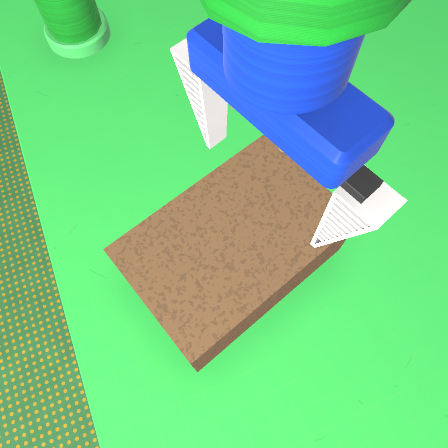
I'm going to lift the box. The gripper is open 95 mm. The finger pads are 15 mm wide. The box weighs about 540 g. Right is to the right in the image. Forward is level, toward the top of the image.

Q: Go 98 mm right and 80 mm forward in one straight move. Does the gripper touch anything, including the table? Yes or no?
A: No
